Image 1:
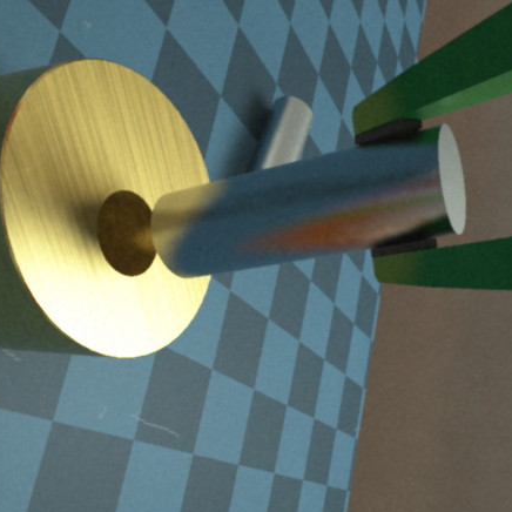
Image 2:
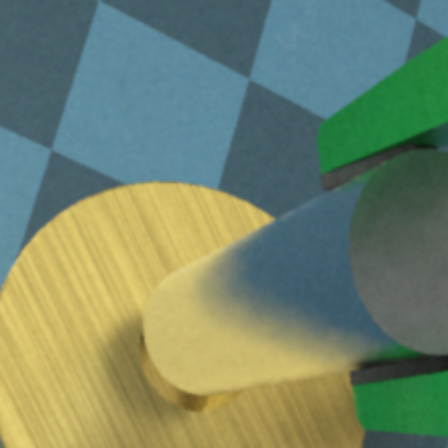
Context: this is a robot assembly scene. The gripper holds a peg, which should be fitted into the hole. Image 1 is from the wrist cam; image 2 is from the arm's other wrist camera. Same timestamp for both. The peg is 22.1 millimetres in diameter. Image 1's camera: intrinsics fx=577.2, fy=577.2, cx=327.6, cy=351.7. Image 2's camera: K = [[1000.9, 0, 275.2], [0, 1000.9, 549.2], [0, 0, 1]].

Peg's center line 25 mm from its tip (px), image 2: (264, 311)
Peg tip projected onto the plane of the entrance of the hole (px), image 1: (139, 237)
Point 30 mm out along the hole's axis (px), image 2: (259, 309)
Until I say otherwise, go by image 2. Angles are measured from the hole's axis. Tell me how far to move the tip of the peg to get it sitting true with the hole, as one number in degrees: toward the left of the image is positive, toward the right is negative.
-2°
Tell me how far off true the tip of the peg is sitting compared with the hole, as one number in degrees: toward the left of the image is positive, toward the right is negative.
2°
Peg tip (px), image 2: (204, 331)
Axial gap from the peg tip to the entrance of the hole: 13.9 mm
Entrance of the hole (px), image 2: (197, 353)
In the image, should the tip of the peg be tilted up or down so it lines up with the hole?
down
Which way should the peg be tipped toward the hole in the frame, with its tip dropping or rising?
dropping
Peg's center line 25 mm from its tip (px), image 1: (263, 219)
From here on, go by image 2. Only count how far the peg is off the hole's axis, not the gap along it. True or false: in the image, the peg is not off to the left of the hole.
False
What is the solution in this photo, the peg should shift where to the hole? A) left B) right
B
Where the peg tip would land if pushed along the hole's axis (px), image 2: (179, 350)
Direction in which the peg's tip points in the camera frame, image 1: [-0.90, 0.07, 0.43]
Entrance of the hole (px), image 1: (129, 234)
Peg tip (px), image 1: (181, 236)
